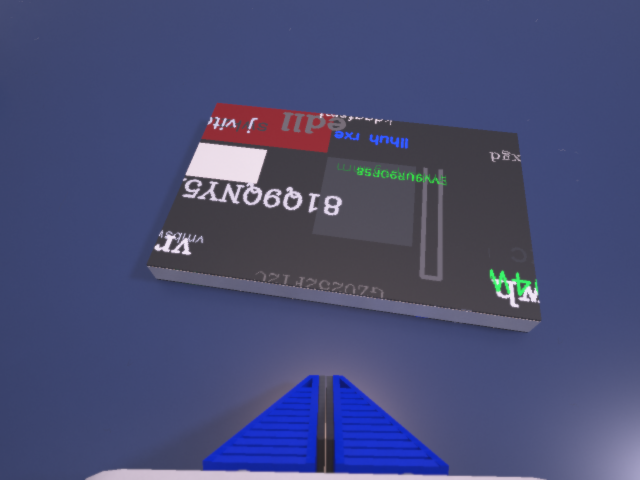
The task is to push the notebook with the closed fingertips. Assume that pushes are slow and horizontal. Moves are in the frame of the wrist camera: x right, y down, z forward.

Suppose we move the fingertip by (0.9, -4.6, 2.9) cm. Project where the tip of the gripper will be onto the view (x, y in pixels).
(346, 248)

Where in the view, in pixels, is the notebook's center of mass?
(349, 201)

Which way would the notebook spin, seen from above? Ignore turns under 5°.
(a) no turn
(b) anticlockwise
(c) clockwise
a
